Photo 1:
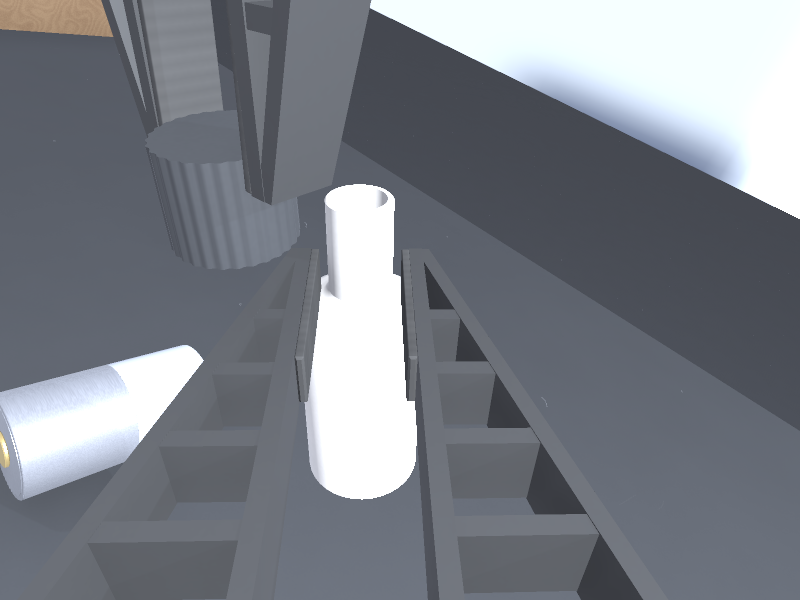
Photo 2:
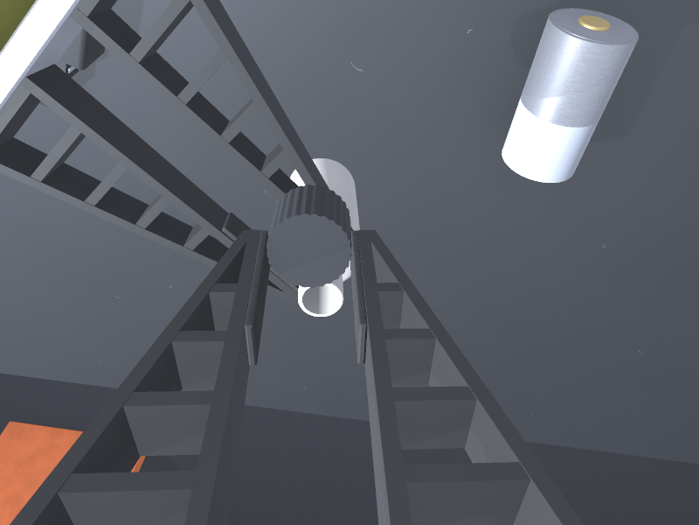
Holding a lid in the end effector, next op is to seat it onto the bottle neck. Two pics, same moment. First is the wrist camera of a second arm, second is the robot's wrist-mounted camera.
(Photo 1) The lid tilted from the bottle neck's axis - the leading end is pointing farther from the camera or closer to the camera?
farther

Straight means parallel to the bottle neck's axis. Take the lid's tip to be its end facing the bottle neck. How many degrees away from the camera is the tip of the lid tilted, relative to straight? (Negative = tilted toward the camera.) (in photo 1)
2.7°

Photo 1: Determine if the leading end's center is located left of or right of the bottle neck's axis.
left

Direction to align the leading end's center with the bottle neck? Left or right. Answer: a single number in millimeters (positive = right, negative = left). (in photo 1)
19

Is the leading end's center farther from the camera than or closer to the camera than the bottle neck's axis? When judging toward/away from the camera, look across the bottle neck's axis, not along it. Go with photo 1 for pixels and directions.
closer

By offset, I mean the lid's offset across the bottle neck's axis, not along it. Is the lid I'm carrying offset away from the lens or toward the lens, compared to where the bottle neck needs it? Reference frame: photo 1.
It's offset toward the lens.

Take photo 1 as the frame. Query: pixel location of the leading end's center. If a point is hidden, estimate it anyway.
(236, 234)

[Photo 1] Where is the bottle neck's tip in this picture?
(359, 198)

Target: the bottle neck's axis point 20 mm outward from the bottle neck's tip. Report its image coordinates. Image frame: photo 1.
(358, 77)

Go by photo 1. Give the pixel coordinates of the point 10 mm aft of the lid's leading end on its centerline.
(225, 168)

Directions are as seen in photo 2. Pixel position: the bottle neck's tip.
(320, 299)

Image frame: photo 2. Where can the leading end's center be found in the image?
(312, 220)

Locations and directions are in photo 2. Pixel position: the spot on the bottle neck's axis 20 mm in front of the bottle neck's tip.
(320, 353)

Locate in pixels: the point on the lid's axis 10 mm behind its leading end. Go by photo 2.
(310, 241)

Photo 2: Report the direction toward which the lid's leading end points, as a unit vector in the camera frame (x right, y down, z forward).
[-0.03, -0.52, 0.86]

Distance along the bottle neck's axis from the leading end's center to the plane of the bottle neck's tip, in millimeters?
3 mm

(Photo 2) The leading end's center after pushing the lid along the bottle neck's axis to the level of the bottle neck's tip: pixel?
(312, 213)

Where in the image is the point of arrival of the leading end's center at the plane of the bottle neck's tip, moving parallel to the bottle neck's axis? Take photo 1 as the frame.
(239, 254)
